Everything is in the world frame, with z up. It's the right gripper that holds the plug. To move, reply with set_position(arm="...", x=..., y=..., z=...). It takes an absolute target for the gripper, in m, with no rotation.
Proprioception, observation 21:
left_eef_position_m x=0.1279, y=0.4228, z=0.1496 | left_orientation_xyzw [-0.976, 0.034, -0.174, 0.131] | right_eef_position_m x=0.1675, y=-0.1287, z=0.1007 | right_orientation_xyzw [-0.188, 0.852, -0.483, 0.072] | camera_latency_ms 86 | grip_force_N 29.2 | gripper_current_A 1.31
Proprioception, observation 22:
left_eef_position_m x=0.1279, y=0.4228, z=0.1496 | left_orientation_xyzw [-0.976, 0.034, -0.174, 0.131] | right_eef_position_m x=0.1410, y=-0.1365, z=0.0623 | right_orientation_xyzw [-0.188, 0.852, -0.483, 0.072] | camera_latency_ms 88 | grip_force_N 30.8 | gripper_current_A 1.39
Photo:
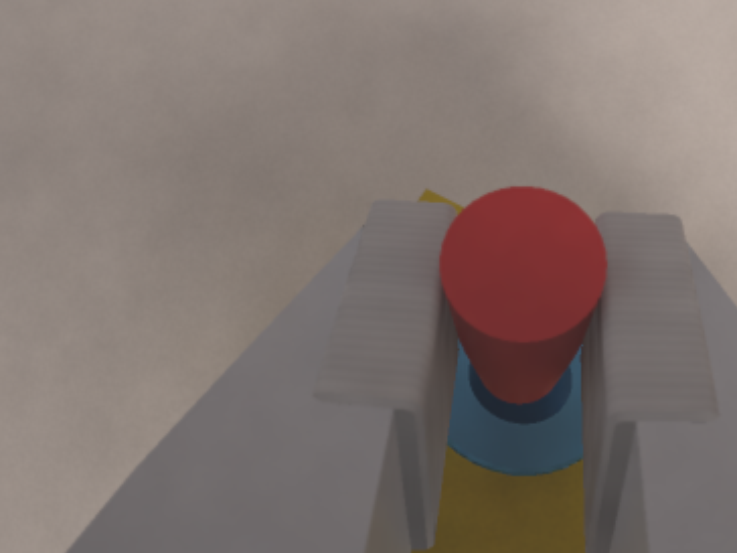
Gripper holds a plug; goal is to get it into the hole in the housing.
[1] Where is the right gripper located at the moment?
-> x=0.1410, y=-0.1365, z=0.0623
